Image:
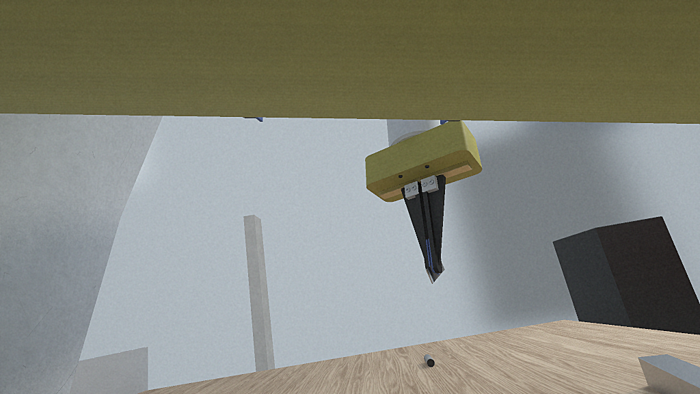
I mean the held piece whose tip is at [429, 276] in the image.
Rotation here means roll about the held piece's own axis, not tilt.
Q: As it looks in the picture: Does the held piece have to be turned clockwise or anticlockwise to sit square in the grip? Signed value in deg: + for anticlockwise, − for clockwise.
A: -5

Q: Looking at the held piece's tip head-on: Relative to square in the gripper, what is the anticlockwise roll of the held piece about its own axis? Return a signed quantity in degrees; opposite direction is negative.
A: +5
